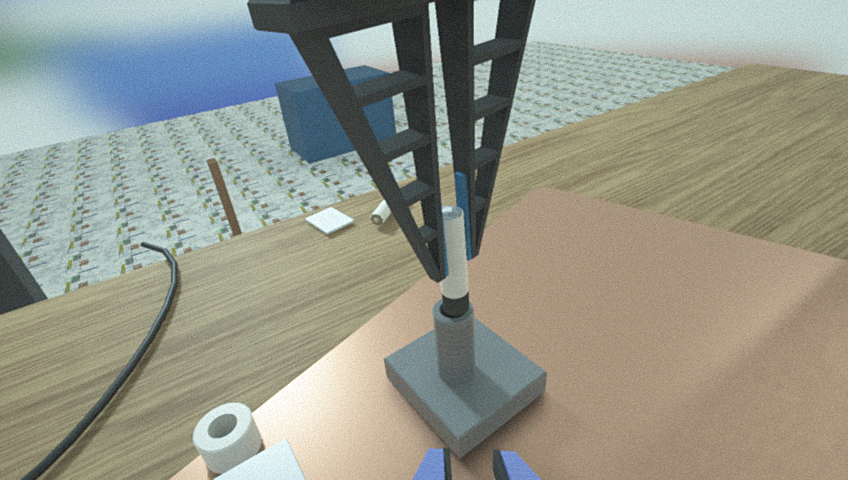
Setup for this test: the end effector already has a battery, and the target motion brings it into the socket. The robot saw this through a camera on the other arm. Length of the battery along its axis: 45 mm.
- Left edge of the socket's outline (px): (439, 309)
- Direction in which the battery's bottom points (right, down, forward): [0.11, 0.82, 0.56]
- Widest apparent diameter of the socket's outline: 28 px
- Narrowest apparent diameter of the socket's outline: 19 px
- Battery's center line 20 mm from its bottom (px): (452, 267)
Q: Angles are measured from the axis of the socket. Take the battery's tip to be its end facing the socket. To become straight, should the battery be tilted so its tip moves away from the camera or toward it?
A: It should be tilted so its tip moves toward the camera.
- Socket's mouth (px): (453, 308)
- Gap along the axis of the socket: 1.8 mm
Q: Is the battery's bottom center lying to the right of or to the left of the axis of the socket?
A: Right
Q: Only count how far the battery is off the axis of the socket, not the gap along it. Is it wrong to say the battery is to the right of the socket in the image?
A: No
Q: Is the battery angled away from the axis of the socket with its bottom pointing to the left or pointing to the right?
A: Right
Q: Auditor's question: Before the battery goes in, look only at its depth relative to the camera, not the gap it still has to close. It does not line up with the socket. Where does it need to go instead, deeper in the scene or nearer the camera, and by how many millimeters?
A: Deeper in the scene, 1.2 mm
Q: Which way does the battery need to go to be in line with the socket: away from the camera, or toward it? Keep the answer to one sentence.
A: It needs to go away from the camera.
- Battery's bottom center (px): (456, 307)
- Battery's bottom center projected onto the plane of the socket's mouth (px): (456, 310)
